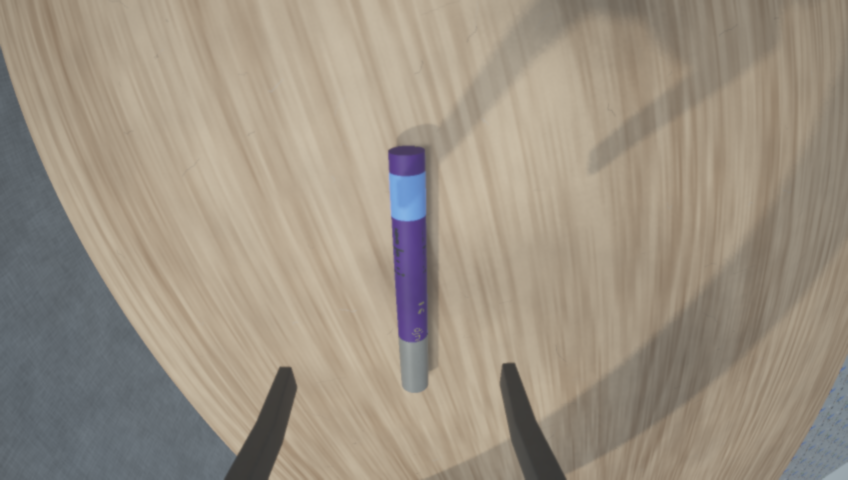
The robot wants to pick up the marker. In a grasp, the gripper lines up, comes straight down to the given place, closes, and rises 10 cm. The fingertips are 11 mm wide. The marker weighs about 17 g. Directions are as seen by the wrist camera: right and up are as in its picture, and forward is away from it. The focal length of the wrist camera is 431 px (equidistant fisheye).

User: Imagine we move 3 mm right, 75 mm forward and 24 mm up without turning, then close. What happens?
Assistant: It's held firmly, and lifts cleanly.

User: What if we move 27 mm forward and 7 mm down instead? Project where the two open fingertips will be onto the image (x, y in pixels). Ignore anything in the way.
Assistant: (314, 374) and (488, 371)

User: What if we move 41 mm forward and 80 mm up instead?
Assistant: (319, 168) and (485, 162)

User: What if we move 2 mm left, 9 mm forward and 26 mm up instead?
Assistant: (294, 301) and (493, 297)

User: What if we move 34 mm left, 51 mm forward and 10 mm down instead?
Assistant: (260, 360) and (408, 361)

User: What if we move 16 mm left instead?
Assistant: (252, 374) and (453, 375)

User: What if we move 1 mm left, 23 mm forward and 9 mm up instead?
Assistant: (308, 340) and (489, 336)

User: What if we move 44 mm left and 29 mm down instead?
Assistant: (197, 436) and (375, 449)
